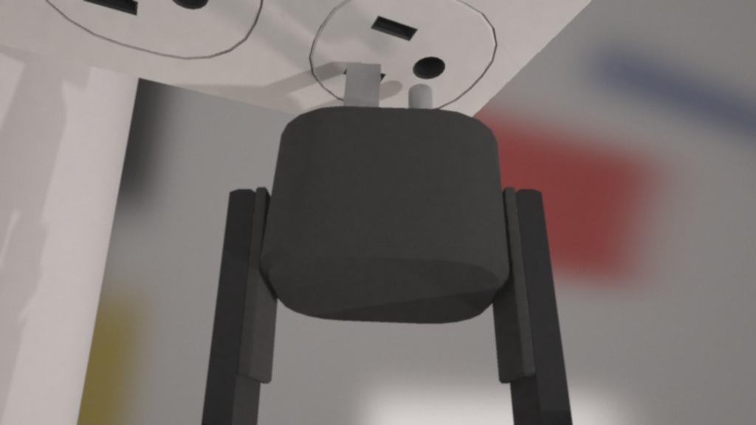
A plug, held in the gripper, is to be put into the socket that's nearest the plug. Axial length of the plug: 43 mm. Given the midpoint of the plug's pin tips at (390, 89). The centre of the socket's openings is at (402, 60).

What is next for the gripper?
Swing the plug's tail end 5.1° to the right and 3.5° further from the camera, pivoting on its leading end. Turn it 25.9° clockwise, as seen from its tail end. Shift the plug 2.8 mm to the right and 5.0 mm nearer to the camera. Then slide it straight in.

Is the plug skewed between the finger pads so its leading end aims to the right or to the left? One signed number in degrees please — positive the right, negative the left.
2.3

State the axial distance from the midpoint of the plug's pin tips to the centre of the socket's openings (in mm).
2.6

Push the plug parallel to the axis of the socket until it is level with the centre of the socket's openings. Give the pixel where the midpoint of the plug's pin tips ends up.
(390, 79)
